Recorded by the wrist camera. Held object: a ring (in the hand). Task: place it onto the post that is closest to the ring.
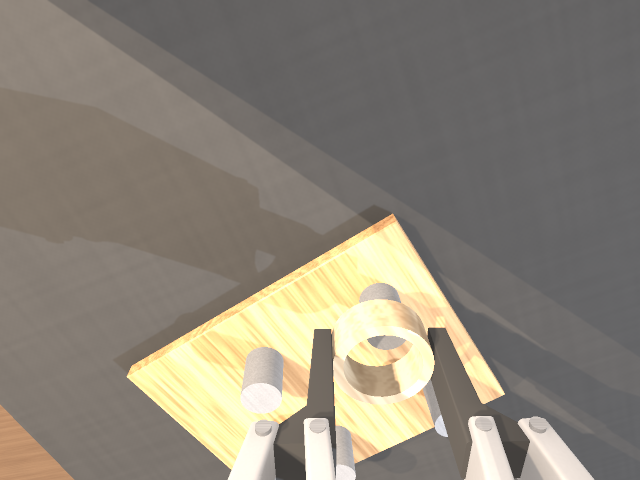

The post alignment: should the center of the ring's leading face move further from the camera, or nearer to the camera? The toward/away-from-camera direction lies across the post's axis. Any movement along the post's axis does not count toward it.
Further
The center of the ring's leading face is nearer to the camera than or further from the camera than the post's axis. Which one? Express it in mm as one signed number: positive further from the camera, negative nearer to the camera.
-1.1
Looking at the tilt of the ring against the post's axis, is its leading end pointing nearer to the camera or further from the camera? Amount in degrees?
Further, 1°
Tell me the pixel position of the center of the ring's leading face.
[378, 337]
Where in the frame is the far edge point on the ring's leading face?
[386, 372]
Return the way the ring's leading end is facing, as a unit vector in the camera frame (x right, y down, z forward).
[0.00, -0.45, 0.89]
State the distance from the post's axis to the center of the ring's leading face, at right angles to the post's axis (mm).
4.3 mm
